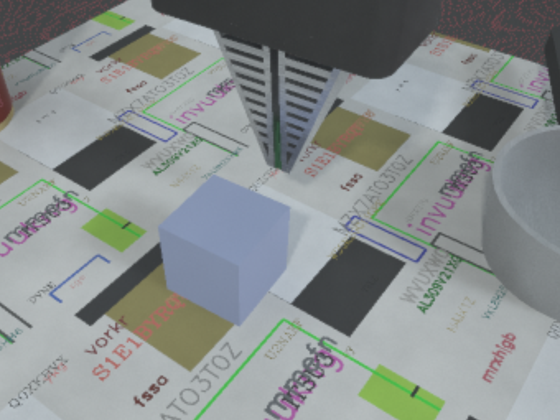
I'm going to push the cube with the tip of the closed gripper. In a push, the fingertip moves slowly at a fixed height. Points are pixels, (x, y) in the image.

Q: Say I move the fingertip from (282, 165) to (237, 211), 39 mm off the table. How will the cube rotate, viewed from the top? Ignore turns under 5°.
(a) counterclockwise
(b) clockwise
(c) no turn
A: c
